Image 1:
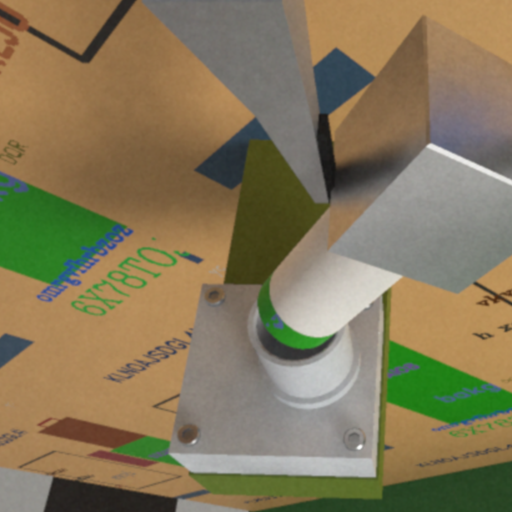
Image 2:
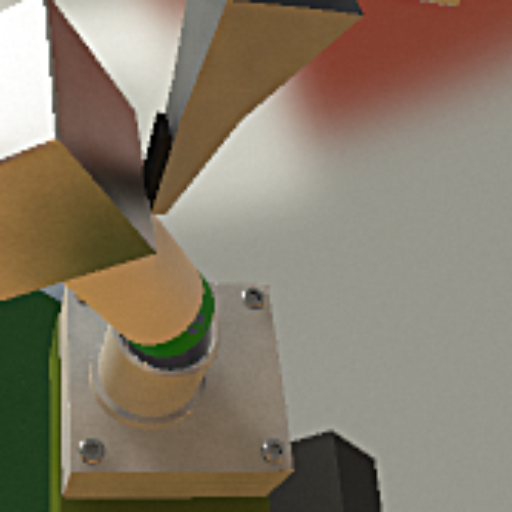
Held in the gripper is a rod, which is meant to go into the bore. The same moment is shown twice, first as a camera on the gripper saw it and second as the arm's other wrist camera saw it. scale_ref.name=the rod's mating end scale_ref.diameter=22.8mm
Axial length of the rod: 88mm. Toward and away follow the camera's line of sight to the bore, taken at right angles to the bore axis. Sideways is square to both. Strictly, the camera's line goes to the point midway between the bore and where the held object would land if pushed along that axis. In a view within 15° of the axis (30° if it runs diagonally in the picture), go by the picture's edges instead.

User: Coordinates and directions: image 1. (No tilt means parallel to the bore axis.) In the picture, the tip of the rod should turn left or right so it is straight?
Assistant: right
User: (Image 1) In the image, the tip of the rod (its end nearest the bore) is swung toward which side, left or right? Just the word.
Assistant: left
